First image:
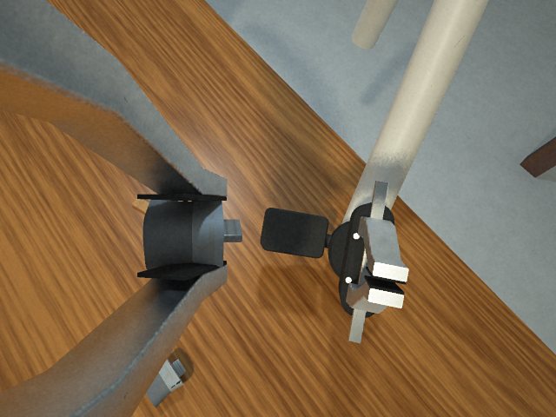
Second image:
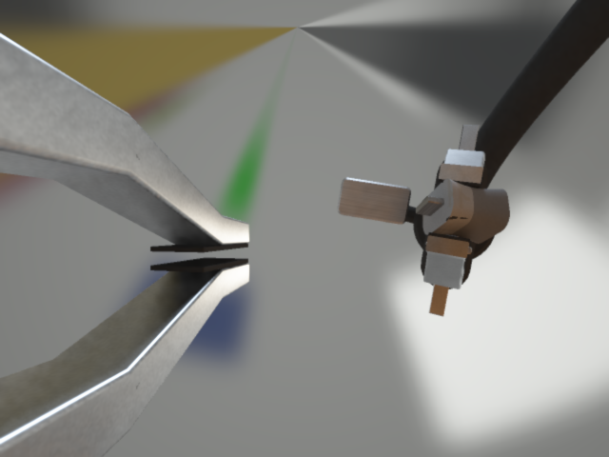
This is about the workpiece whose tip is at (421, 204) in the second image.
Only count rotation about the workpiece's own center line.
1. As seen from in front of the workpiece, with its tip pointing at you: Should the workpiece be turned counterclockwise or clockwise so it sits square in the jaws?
clockwise
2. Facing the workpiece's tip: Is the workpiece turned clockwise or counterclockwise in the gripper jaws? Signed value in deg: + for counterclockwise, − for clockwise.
+25.1
